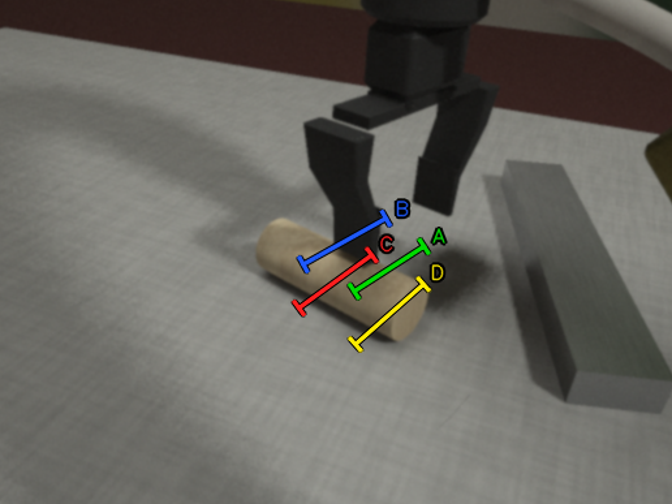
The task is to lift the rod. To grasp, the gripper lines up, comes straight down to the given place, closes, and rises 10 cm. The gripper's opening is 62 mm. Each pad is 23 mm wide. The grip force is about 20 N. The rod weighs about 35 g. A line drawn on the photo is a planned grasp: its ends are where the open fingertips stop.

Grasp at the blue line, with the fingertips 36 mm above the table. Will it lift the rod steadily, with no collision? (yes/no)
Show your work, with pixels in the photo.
Open fingertips: (303, 264) and (385, 218)
Way in: clear.
Between the pads: nothing. They close 7 mm short of it.
Answer: no
